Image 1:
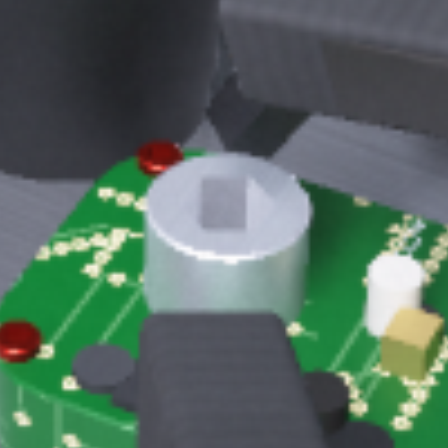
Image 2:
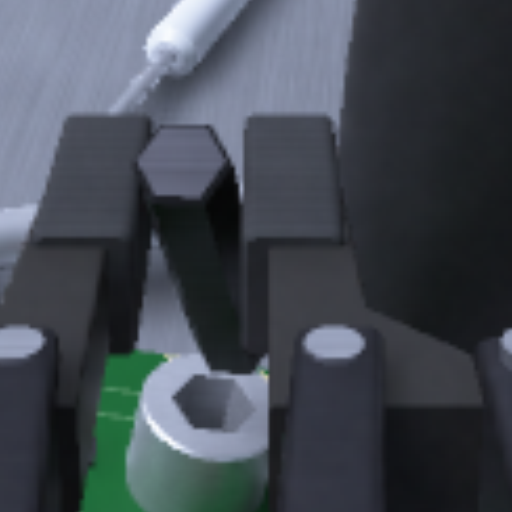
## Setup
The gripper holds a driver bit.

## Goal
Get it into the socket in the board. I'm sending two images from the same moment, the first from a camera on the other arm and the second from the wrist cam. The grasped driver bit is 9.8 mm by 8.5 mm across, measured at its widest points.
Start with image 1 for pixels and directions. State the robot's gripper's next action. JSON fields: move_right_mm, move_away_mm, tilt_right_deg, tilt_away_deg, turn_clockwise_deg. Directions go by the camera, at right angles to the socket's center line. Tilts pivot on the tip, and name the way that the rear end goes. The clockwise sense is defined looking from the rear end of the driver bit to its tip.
{"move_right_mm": -1.7, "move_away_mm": 0.5, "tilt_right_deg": -19, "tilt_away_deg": 27, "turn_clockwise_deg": -2}
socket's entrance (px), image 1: [227, 203]
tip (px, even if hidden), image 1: [246, 120]
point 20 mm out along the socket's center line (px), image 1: [232, 57]
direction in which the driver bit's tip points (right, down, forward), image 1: [-0.21, 0.42, 0.88]
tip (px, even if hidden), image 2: [234, 340]
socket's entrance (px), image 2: [213, 403]
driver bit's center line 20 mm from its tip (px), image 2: [215, 276]
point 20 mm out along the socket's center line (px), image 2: [245, 279]
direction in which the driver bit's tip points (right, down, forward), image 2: [0.09, 0.57, 0.82]
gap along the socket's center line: 12.0 mm
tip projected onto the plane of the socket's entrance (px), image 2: [215, 414]
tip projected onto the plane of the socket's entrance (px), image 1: [243, 207]
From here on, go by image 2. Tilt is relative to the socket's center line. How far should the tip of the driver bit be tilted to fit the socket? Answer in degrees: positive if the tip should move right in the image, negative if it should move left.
-11°
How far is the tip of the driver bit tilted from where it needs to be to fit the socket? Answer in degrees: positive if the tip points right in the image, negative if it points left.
+11°
